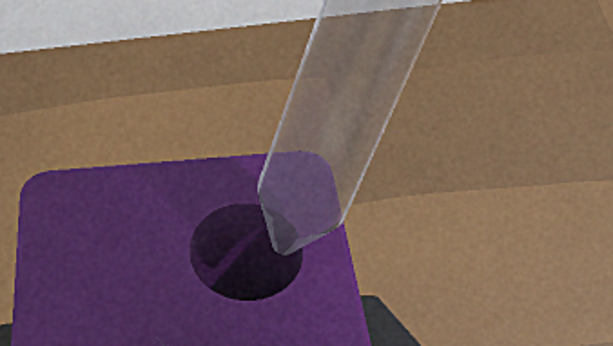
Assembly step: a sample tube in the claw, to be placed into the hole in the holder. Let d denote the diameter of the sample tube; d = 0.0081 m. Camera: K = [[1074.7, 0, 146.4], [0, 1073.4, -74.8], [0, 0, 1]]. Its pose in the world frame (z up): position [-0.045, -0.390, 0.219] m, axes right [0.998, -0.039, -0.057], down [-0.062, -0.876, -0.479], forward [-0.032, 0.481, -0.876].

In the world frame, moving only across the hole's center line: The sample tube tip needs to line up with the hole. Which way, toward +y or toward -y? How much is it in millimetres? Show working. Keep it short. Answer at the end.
Move to the right ≈ -3.4 mm, along [1.00, -0.09, 0.04]
Move away from the viewer ≈ 0.3 mm, along [0.10, 0.92, -0.38]
y: -3.4 × -0.09 + 0.3 × 0.92 = 0.6 mm
Answer: +y, 0.6 mm
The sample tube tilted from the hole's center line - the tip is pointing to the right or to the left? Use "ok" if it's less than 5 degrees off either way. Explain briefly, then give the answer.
Tip at [282, 245]
30 mm back along its center line: [377, 8]
If it were straight, that would be at [287, 9]
The difference has a component of 91.7 px to the right
At about 13.42 px/mm, that's 91.7 / 13.42 = 6.8 mm
Its back end leans asin(6.8 / 30) = 13° that way, so its tip points to the left
Answer: Left
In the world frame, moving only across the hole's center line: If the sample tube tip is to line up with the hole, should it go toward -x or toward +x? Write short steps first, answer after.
Move to the right ≈ -3.4 mm, along [1.00, -0.09, 0.04]
Move away from the viewer ≈ 0.3 mm, along [0.10, 0.92, -0.38]
x: -3.4 × 1.0 + 0.3 × 0.1 = -3.4 mm
Answer: -x
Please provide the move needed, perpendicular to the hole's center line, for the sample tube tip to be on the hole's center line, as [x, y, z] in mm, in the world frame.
[-3.4, 0.6, -0.2]
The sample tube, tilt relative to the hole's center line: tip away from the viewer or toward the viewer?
Toward
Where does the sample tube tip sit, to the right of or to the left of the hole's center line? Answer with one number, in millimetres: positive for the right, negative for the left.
3.4
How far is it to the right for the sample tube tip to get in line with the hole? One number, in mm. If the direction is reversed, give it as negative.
-3.4
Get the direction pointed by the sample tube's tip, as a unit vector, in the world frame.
[-0.23, -0.38, -0.89]
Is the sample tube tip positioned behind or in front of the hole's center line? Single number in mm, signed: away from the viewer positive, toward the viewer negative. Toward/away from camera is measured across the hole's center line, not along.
-0.3
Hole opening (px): [246, 250]
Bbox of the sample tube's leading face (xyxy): [272, 236, 293, 254]
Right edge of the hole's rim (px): [303, 252]
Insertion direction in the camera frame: [0.07, 0.78, 0.62]
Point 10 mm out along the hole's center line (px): [244, 183]
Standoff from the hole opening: 1.3 mm
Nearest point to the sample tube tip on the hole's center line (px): [245, 241]
